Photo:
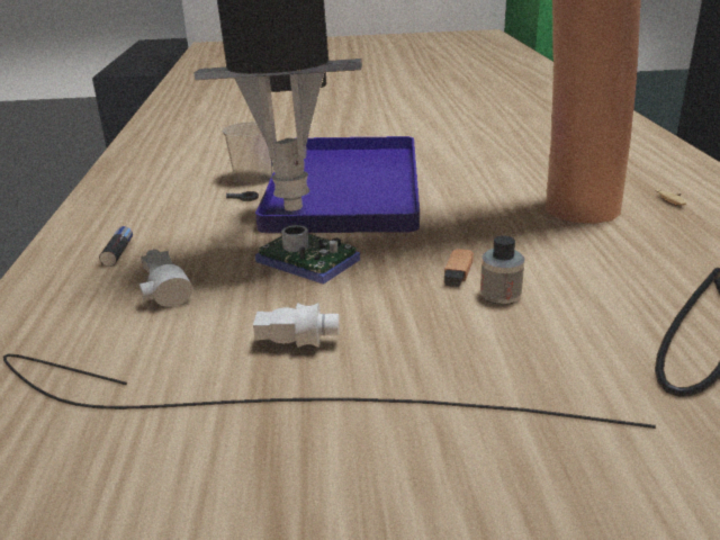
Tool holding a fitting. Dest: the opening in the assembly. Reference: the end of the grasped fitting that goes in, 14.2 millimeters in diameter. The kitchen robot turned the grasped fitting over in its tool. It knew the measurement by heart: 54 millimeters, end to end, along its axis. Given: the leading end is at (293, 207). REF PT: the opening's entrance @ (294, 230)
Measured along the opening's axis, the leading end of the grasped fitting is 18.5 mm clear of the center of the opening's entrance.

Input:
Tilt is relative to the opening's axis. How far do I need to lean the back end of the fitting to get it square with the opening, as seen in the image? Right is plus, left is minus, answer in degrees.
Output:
2°
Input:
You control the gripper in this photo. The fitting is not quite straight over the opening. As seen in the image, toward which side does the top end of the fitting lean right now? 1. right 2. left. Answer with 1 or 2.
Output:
2
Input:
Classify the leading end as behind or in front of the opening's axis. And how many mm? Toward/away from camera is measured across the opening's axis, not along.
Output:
3.0 mm behind
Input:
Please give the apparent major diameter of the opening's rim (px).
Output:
20
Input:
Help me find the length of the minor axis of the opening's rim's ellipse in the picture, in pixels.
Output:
8
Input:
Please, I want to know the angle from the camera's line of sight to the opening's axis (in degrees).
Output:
66
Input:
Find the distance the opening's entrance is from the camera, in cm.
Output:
56.2 cm
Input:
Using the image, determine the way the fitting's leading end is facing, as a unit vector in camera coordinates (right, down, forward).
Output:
[0.07, 0.91, 0.42]
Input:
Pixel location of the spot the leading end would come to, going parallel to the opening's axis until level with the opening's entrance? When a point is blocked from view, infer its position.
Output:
(295, 228)
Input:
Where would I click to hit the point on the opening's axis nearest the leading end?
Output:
(293, 209)
